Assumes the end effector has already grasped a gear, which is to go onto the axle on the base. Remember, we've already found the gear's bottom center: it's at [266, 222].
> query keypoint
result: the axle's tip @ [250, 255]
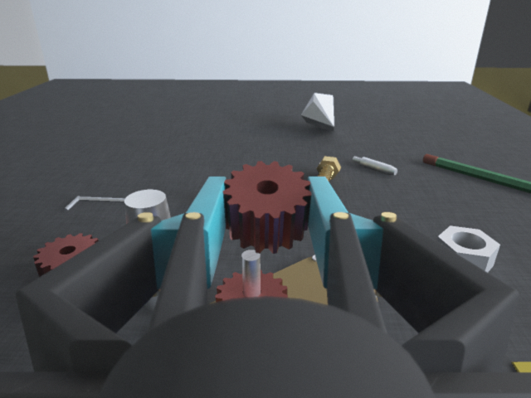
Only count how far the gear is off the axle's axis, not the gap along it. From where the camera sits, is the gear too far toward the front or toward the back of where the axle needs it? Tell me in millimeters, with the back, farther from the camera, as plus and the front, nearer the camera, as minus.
-4.4 mm

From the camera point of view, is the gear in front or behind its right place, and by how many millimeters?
In front, 4.4 mm

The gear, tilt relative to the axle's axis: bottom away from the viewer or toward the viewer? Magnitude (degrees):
14° away

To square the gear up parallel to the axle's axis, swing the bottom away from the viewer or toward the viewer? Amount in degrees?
14° toward

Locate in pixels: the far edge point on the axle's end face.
[251, 249]

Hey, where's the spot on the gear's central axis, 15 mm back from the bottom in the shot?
[267, 197]

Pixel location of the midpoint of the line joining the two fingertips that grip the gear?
[267, 199]

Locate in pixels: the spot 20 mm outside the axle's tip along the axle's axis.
[250, 219]

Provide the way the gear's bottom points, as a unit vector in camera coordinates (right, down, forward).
[-0.01, 0.75, 0.66]

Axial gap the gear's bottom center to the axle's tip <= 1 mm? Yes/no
No

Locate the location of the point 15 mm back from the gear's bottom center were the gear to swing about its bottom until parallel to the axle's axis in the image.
[266, 193]

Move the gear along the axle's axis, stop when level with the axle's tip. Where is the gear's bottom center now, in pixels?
[266, 260]
